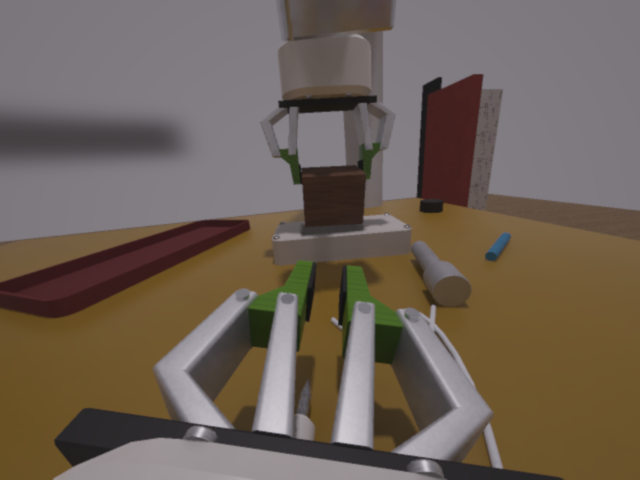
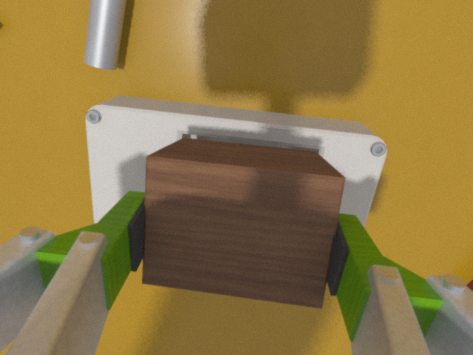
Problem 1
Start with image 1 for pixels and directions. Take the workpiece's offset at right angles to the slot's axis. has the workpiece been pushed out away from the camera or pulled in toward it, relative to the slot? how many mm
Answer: pulled in toward the camera, 5.2 mm
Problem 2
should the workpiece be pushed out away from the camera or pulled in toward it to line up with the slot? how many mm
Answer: pushed out away from the camera, 5.2 mm
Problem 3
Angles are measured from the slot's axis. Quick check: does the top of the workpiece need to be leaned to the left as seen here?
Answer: Yes.
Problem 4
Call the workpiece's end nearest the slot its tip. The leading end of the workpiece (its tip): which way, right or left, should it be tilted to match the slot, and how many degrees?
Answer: Right, 3°
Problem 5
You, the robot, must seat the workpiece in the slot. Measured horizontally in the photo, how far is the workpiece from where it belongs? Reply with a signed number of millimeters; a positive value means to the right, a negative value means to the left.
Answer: +0.9 mm
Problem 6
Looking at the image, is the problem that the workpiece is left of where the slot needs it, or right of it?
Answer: It's right of it.
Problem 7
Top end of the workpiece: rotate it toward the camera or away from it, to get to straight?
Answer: Away
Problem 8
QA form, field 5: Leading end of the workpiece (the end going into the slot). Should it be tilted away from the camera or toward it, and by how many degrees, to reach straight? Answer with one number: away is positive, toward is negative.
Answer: -10°
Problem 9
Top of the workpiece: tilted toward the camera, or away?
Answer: Toward
